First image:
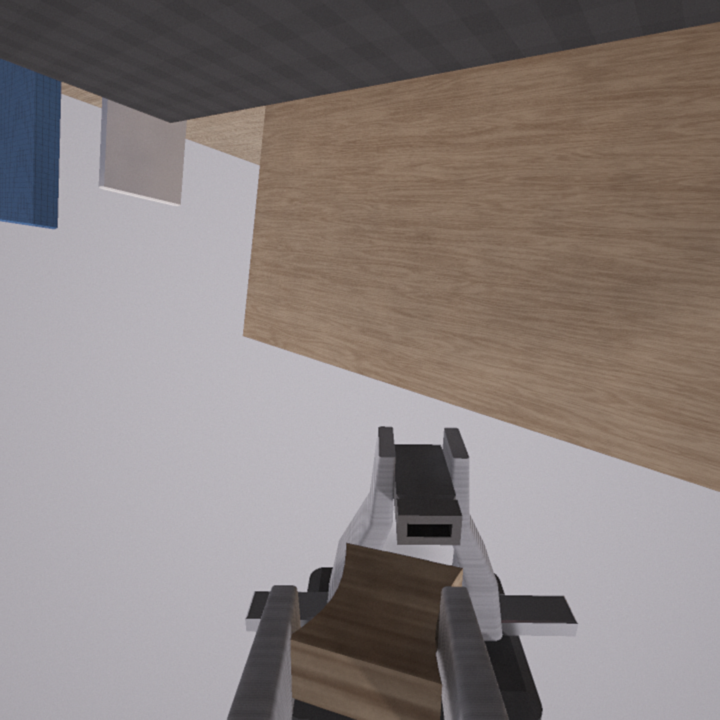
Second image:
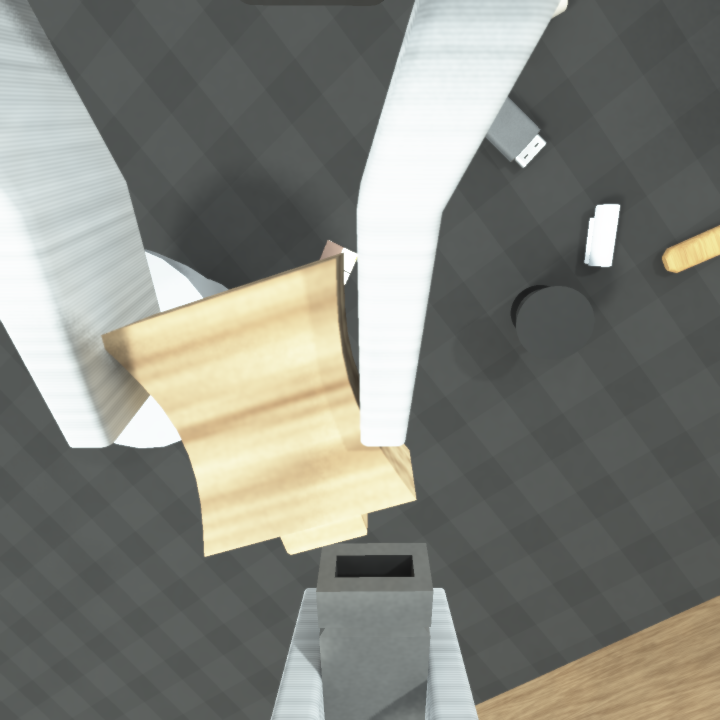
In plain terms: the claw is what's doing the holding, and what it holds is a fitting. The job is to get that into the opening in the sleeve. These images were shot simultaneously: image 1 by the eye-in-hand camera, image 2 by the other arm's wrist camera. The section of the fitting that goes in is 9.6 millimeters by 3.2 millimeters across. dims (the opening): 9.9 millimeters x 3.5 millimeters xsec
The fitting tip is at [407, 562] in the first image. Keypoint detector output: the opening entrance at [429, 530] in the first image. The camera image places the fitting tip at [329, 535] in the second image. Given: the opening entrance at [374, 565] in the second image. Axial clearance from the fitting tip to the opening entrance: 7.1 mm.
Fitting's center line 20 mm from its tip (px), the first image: [379, 636]
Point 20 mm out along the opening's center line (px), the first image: [442, 605]
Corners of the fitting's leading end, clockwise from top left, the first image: [386, 550], [429, 560], [429, 573], [385, 563]
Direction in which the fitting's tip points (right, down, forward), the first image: [0.30, -0.18, 0.94]
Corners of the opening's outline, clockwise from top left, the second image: [336, 555], [412, 554], [414, 576], [334, 577]
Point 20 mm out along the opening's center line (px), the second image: [374, 430]
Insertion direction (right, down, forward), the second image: [0.00, 0.93, 0.37]
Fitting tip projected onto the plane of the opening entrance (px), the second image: [331, 580]
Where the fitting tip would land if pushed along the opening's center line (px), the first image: [405, 538]

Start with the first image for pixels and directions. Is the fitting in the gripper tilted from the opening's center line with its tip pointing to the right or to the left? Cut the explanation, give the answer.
Right

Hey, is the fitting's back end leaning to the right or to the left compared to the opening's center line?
Left

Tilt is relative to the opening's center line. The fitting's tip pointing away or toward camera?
away

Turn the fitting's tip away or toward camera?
toward

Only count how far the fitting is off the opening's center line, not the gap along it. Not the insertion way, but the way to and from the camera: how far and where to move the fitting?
1.4 mm closer to the camera

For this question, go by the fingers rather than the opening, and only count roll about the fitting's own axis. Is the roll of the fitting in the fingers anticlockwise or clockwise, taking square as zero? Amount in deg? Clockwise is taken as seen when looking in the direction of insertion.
0.9° clockwise

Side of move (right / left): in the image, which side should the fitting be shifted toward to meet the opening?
Right

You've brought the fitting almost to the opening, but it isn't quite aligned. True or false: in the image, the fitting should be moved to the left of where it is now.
False

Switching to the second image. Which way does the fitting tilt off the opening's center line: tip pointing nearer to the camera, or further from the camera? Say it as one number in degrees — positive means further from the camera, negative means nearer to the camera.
-6.6
